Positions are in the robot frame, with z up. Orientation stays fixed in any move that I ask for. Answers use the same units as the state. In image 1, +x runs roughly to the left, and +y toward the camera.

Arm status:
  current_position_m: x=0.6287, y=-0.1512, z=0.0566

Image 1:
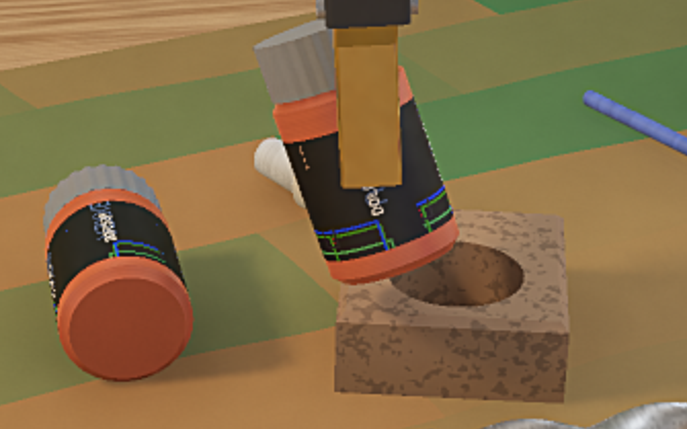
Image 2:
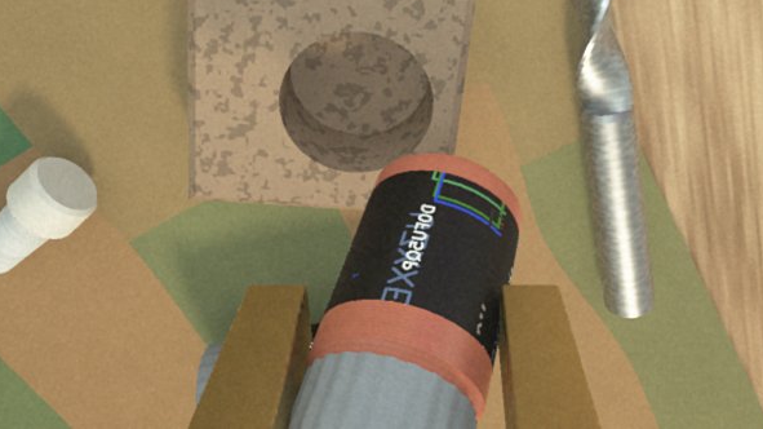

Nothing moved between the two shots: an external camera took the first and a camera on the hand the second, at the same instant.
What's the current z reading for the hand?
0.0566

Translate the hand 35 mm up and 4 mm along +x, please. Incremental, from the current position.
x=0.0040, y=0.0000, z=0.0350
